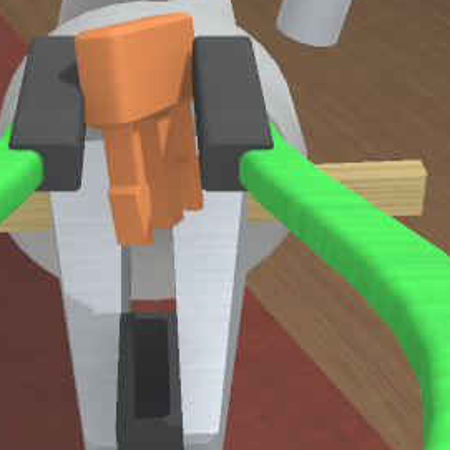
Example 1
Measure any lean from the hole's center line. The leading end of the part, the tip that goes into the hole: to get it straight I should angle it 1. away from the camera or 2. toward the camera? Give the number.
1
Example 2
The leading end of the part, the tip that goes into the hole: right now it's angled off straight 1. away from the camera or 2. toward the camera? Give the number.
2
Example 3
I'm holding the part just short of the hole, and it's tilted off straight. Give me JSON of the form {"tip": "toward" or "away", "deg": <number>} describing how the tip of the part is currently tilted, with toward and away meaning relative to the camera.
{"tip": "toward", "deg": 17}
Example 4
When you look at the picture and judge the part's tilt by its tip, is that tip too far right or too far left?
The tip is too far right.
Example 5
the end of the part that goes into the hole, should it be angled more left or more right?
left
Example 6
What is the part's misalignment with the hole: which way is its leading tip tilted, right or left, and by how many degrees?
Right, 5 degrees
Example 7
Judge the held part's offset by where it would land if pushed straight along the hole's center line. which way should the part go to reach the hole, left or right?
left
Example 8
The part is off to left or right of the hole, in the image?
Right
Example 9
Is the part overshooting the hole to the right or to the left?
right
